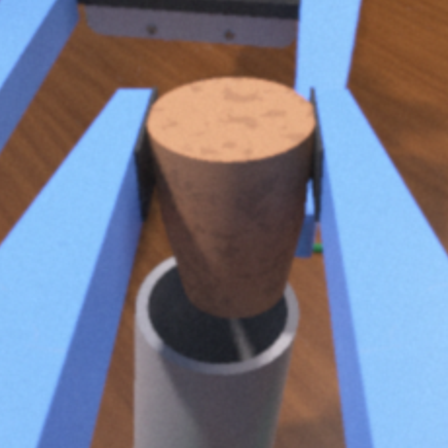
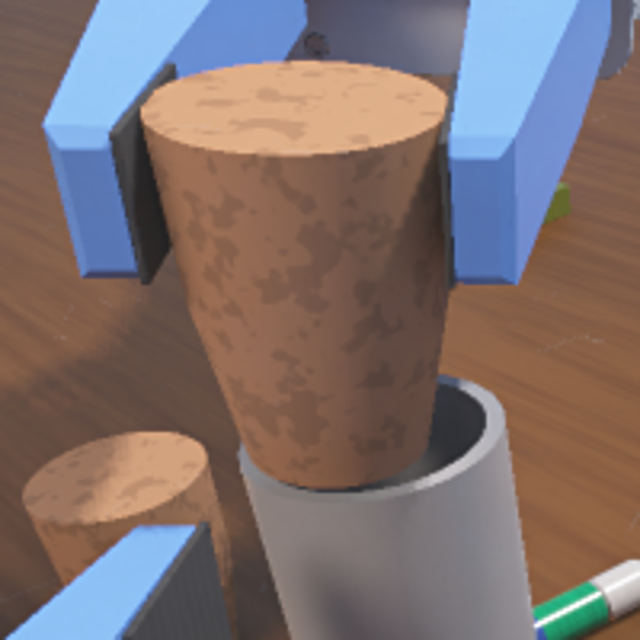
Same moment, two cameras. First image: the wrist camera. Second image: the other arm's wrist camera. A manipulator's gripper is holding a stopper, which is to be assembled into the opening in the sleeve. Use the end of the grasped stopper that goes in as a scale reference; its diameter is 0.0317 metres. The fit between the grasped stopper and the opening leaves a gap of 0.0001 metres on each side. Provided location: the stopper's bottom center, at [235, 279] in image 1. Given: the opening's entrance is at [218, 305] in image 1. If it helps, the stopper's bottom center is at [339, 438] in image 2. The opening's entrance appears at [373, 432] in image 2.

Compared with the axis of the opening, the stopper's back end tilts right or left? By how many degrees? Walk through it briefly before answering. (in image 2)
Bottom at [339, 438]
30 mm back along its center line: [312, 223]
If it were straight, that would be at [287, 220]
The difference has a component of 24.5 px right
At about 8.54 px/mm, that's 24.5 / 8.54 = 2.9 mm
Its back end leans asin(2.9 / 30) = 6° that way, so its bottom points left
=> 6° right

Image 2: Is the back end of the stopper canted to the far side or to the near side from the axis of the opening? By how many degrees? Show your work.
If it were straight, the stopper would be seen about 62° from end-on
It's seen about 59° from end-on
Its back end leans 62 - 59 = 3° to the near side, so its bottom points to the far side
=> 3° to the near side

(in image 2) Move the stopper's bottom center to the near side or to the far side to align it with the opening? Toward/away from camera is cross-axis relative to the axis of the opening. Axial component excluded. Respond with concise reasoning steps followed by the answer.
Image 2: bottom at [339, 438], opening at [373, 432]
Image 1: bottom at [235, 279], opening at [218, 305]
Let g be the gap along the axis, d the offset away from image 2's camera, and s the offset to the right in image 2
s ≈ -4.7 mm
In image 2 it looks 0.0 mm out along the axis: 0.89 g + 0.46 d + 0.01 s = 0.0
In image 1 it looks 6.1 mm out along the axis: 0.67 g - 0.72 d - 0.18 s = 6.1
Solving: g = 2.6 mm, d = -4.9 mm
=> Far side
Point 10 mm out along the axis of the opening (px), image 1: [221, 273]
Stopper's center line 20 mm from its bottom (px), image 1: [233, 210]
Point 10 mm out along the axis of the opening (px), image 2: [359, 367]
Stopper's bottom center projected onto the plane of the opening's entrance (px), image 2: [343, 455]
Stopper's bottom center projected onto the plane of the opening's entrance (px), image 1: [234, 287]
